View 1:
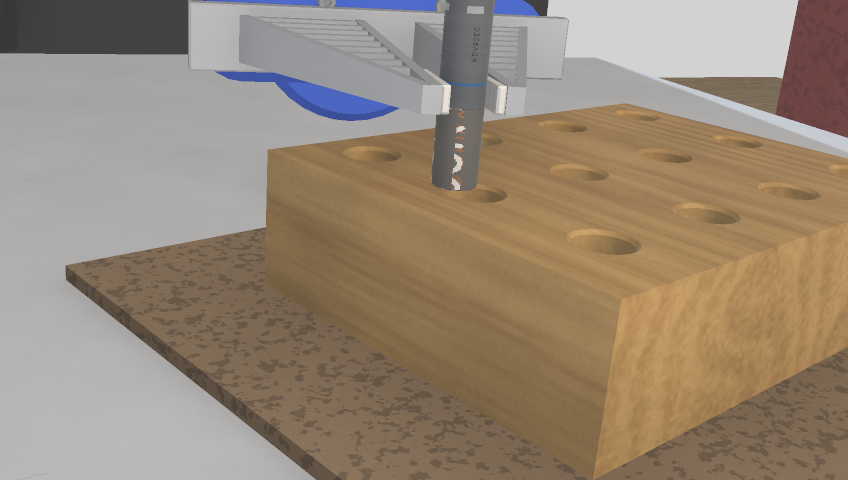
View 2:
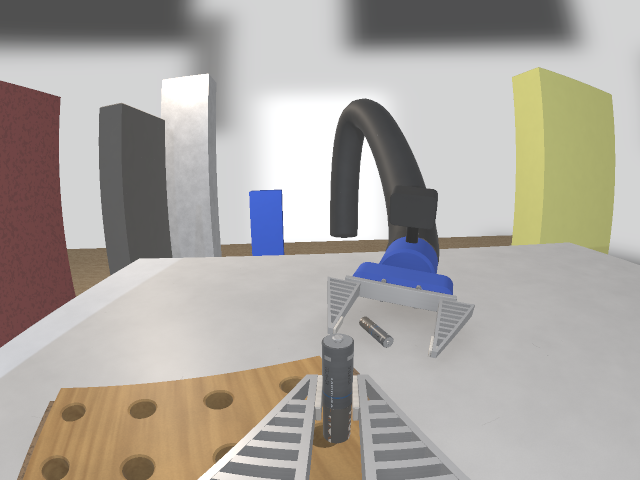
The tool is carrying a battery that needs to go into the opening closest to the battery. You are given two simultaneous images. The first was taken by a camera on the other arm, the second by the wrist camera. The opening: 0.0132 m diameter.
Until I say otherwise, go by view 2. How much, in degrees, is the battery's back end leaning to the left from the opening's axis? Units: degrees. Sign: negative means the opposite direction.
0.0
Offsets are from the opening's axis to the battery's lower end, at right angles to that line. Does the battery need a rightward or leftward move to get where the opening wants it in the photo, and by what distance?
Leftward, 5 mm
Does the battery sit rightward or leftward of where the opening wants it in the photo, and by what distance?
Rightward, 5 mm
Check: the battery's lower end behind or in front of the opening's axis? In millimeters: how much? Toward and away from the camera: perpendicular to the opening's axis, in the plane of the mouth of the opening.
In front, 1 mm
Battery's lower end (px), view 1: (453, 185)
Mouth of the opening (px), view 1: (474, 192)
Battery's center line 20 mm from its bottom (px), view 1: (461, 97)
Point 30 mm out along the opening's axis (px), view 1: (487, 60)
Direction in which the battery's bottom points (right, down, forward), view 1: [-0.08, 0.94, 0.34]
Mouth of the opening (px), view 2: (324, 434)
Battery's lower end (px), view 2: (336, 434)
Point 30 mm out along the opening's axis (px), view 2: (323, 376)
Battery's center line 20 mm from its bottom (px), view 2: (337, 397)
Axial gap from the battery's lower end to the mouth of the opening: 1 mm
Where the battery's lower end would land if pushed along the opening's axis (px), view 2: (336, 437)
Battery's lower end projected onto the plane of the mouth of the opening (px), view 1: (453, 191)
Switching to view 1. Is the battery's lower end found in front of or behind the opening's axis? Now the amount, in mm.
0 mm
